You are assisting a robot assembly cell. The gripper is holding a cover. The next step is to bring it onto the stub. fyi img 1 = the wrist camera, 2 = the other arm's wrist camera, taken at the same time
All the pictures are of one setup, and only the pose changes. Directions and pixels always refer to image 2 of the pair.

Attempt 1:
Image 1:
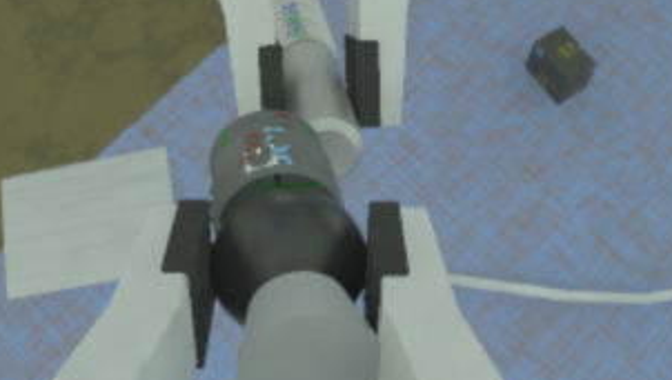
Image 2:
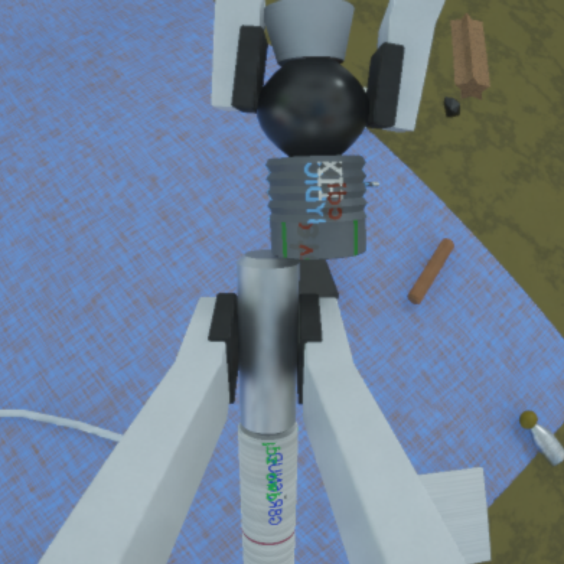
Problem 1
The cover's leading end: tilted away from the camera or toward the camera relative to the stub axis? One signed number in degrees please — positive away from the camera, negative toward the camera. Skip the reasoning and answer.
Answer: -2.2
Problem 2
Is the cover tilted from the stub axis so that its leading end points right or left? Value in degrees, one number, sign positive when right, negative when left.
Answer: 3.3
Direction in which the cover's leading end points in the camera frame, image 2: [0.05, 0.94, 0.33]

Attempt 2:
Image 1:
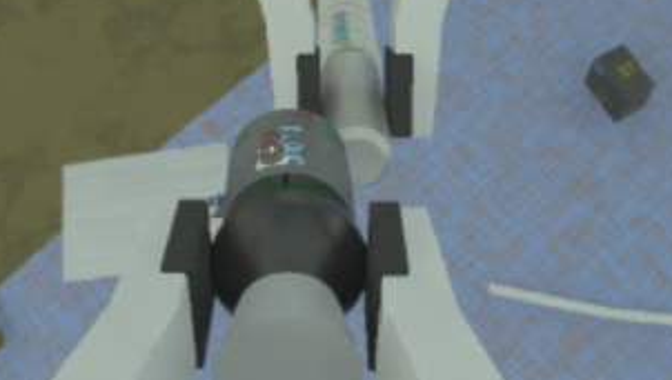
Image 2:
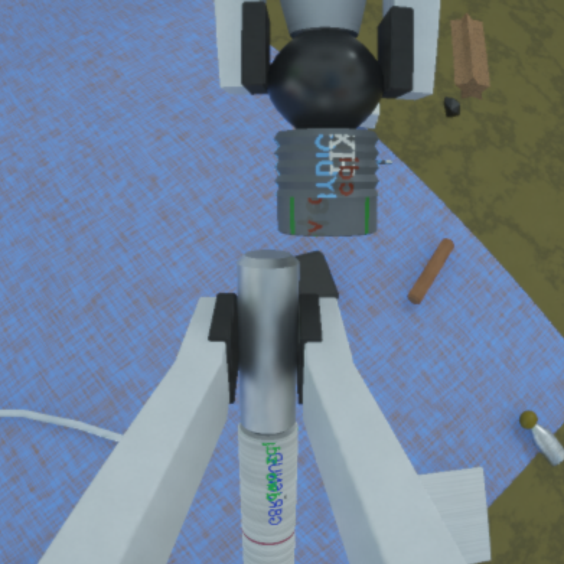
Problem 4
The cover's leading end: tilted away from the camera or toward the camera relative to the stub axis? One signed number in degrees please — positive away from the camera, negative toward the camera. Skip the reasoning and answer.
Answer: -2.3
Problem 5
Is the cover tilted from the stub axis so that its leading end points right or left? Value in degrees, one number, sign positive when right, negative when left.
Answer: 1.7
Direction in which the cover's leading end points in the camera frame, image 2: [0.02, 0.94, 0.33]

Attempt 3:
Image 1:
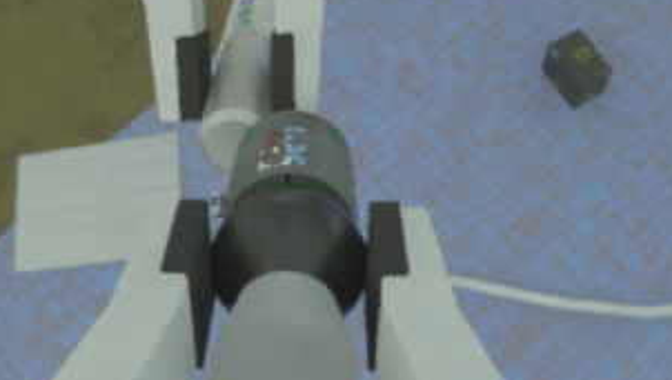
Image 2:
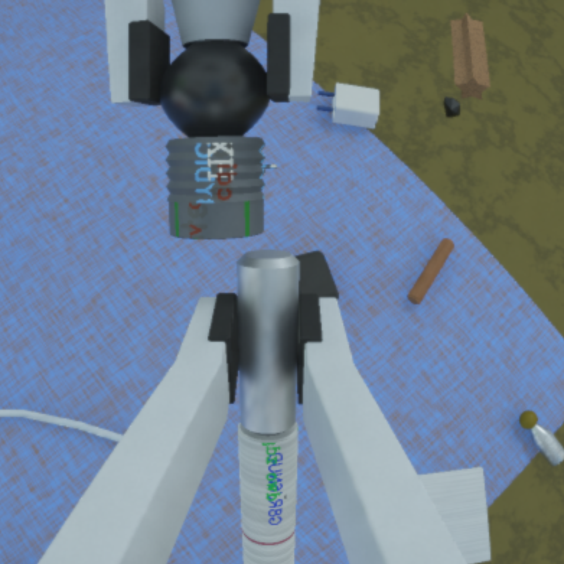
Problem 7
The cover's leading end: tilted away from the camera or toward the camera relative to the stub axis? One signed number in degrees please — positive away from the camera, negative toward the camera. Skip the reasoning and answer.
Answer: -1.2
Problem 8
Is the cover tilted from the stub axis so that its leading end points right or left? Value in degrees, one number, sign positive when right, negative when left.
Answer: 0.1
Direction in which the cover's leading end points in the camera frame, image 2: [-0.01, 0.94, 0.35]

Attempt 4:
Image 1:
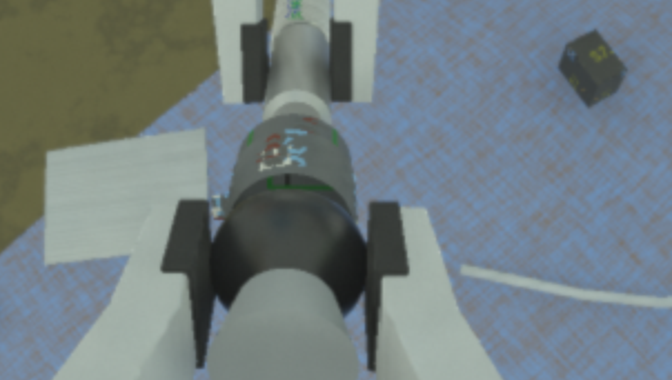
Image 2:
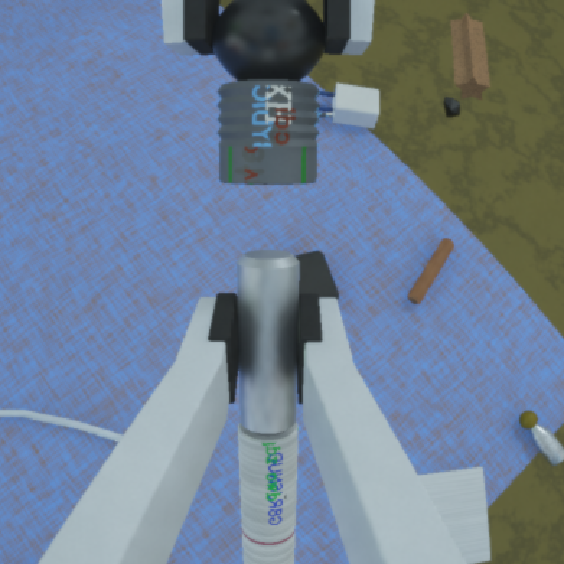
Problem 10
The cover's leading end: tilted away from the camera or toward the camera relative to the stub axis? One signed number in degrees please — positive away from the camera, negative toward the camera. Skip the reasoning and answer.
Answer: 0.0
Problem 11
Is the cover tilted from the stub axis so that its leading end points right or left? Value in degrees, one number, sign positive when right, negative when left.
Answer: 0.0
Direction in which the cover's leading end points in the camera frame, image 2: [-0.01, 0.93, 0.37]
